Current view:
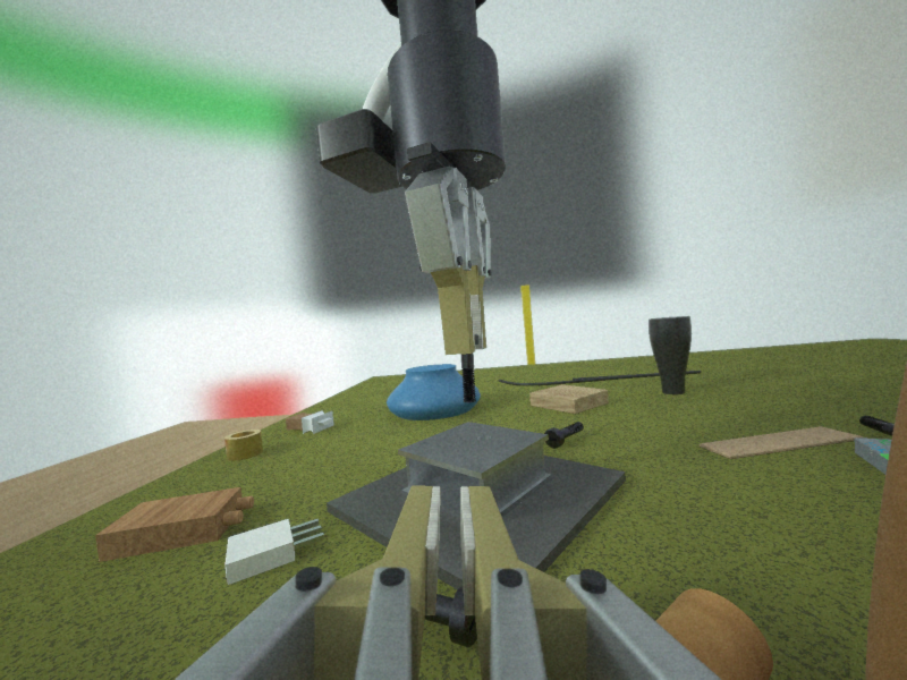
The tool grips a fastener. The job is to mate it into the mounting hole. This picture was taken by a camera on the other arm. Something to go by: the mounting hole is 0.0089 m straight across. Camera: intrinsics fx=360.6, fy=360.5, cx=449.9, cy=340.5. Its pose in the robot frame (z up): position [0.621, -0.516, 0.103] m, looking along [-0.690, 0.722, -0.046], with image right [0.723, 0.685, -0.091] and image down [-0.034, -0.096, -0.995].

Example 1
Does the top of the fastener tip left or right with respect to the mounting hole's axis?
Right
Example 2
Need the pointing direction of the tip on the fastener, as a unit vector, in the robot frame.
[-0.03, -0.02, -1.00]
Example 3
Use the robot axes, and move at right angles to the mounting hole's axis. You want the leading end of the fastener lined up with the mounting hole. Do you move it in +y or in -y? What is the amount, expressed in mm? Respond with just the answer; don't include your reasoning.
4.0 mm +y
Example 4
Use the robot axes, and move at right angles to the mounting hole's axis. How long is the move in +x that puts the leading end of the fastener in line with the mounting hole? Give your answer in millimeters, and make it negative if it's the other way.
+5.0
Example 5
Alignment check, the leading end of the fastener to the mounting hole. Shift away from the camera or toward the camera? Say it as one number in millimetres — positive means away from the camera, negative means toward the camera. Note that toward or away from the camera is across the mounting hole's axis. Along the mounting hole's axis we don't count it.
-0.2
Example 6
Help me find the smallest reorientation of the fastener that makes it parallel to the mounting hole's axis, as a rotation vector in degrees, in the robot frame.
[1, -2, 0]
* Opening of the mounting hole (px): [483, 437]
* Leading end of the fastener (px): [469, 401]
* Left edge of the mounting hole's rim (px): [476, 438]
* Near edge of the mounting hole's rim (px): [483, 440]
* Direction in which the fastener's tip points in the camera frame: [0.06, 1.00, 0.06]
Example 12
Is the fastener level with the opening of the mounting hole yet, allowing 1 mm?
No
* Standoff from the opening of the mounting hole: 22.9 mm
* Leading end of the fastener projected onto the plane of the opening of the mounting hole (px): [472, 438]
